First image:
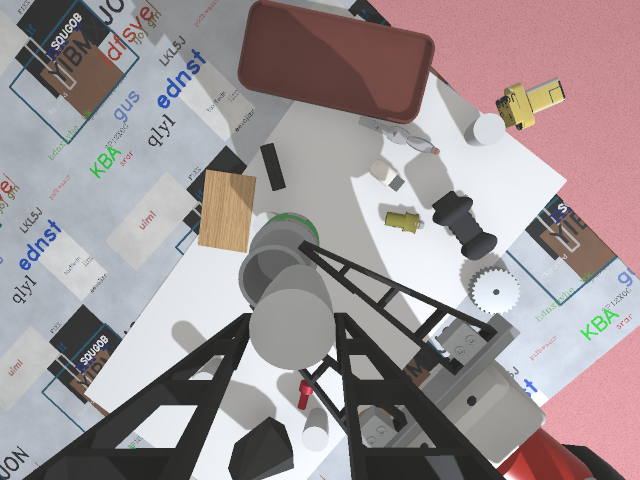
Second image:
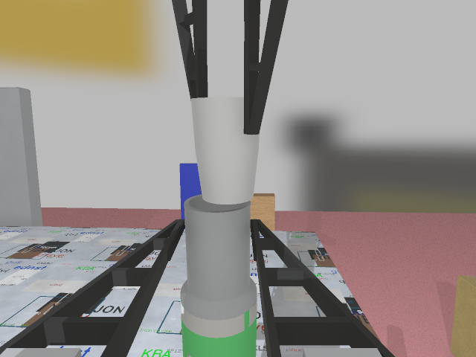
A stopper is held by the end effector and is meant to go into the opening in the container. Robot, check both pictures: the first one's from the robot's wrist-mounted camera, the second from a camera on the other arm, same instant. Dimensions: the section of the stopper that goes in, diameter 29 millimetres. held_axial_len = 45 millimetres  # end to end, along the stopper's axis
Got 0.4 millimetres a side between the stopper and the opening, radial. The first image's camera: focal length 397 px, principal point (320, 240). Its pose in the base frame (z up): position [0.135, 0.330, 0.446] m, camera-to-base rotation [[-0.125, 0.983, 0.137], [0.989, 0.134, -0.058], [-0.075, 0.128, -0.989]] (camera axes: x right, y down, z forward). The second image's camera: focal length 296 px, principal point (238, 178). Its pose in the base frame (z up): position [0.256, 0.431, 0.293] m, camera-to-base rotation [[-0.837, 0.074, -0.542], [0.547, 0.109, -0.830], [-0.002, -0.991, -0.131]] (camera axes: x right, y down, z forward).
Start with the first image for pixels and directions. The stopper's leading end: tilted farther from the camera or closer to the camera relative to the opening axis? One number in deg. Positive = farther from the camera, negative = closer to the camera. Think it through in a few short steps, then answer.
If it were straight, the stopper would be seen about 18° from end-on
It's seen about 19° from end-on
Its back end leans 19 - 18 = 1° farther from the camera, so its leading end points closer to the camera
Final answer: -1
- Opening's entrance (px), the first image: (273, 279)
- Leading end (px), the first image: (299, 289)
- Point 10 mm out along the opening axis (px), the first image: (271, 285)
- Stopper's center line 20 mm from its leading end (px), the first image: (296, 304)
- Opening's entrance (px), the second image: (217, 201)
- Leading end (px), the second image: (227, 196)
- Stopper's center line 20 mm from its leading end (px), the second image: (227, 155)
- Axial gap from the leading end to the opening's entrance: 6.1 mm
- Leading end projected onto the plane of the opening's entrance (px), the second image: (228, 208)
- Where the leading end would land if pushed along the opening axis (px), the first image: (300, 285)
